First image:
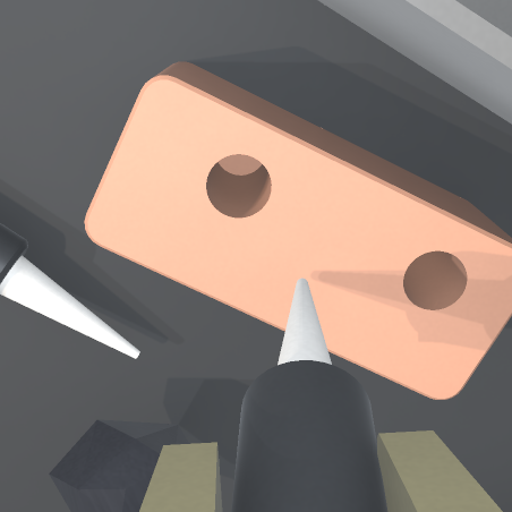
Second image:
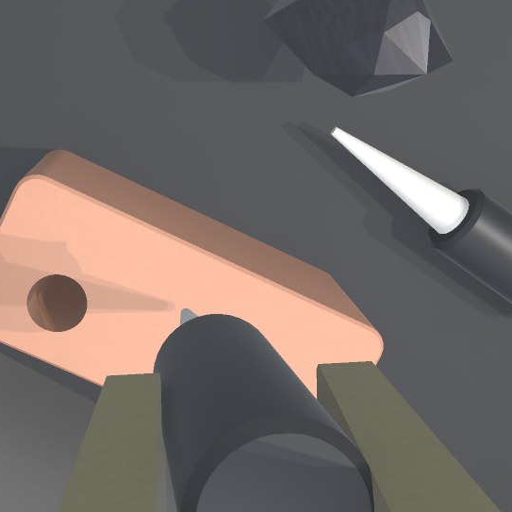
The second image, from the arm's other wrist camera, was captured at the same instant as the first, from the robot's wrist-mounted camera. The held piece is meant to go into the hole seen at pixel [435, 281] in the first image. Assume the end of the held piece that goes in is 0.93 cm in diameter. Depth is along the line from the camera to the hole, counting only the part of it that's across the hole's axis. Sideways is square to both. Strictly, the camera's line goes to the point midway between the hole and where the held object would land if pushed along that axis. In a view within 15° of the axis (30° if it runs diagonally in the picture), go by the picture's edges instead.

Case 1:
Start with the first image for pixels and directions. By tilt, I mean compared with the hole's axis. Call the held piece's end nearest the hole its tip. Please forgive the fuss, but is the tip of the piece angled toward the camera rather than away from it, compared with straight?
Yes
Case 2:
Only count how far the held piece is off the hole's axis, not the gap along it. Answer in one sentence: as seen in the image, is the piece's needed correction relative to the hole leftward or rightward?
Its needed correction is rightward.
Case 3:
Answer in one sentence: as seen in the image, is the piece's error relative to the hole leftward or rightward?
Its error is leftward.
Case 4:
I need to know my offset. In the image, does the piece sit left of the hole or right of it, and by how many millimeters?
Left of it, 20.0 mm
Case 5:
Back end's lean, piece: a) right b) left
b
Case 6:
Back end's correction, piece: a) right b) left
a
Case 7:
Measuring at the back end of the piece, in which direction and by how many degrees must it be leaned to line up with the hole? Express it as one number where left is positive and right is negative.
-6°
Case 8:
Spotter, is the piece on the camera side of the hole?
Yes
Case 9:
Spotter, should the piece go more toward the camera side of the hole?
No
